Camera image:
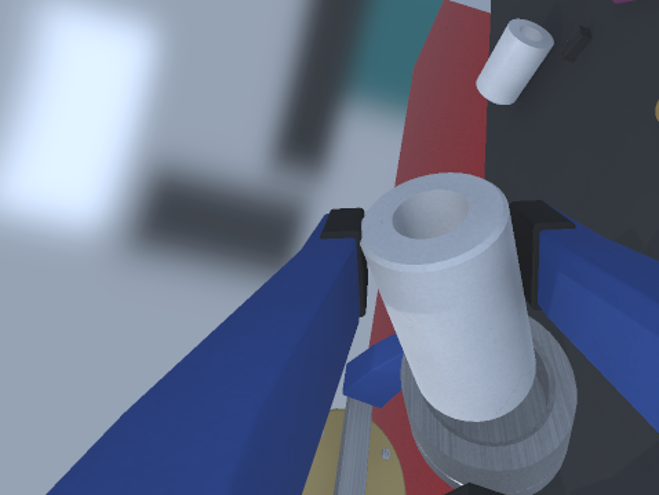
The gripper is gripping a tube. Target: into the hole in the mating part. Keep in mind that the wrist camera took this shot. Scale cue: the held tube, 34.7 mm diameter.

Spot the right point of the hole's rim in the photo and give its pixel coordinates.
(548, 376)
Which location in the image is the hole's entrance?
(484, 371)
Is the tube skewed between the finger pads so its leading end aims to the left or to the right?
Right
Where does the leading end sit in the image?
(472, 359)
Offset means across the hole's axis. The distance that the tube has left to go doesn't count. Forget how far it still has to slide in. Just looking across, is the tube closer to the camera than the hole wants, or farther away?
closer
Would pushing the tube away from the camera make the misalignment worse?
No
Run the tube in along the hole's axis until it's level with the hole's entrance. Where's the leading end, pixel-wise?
(473, 389)
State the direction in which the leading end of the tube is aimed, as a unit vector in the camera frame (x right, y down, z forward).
[0.29, 0.84, 0.47]
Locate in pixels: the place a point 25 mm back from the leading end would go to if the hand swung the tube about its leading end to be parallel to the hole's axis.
(469, 304)
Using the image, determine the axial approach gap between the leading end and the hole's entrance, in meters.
0.0169
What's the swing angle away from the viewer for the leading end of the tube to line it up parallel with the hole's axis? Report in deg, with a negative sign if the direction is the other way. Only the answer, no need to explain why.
3
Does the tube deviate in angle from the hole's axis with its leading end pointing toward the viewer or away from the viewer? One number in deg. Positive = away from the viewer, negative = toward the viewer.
-3
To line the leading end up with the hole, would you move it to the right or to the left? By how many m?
0.0034 m right
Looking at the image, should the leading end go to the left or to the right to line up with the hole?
Right
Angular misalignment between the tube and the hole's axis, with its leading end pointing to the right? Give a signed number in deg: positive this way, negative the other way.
8
